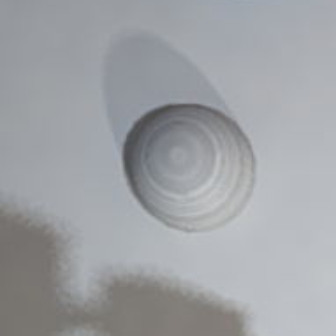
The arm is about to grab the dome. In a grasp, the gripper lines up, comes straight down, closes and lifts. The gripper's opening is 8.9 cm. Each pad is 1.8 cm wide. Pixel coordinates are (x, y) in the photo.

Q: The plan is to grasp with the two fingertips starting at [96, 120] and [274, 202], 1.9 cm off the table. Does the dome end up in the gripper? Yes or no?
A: No
